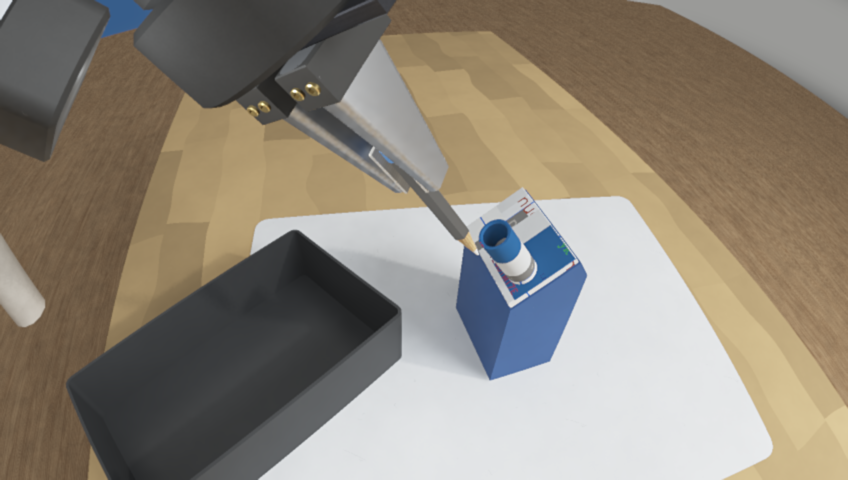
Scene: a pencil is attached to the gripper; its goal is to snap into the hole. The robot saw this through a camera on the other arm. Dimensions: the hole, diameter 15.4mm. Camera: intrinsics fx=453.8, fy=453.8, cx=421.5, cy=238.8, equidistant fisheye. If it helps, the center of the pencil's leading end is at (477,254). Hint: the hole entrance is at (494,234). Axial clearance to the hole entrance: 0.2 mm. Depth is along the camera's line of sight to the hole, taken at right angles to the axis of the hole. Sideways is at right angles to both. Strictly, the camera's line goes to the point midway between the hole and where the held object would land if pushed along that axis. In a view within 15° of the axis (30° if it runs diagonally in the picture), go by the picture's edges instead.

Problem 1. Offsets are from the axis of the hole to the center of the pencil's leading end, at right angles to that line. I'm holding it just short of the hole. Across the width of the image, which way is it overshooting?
To the left.
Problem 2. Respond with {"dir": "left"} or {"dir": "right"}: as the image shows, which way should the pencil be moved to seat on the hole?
{"dir": "right"}
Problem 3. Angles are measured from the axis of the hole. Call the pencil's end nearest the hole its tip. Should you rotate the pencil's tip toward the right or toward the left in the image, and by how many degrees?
Toward the right, 2°
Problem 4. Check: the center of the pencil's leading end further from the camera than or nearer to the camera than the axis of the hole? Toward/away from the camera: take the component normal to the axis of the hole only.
nearer
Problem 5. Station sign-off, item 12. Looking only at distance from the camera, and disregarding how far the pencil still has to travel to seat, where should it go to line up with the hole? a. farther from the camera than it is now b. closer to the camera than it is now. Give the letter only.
a
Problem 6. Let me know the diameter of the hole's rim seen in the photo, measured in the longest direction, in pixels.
27 px
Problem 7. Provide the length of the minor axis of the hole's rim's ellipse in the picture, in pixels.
21 px
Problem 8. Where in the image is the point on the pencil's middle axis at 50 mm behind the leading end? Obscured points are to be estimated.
(437,204)
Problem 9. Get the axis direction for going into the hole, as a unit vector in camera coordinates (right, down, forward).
[0.51, 0.50, 0.70]
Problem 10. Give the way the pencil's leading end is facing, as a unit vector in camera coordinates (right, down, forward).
[0.47, 0.50, 0.72]
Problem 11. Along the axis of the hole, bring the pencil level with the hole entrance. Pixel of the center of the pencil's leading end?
(478,254)
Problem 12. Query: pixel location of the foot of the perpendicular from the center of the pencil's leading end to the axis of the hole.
(494,233)
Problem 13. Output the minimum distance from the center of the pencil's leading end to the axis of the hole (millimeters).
15 mm
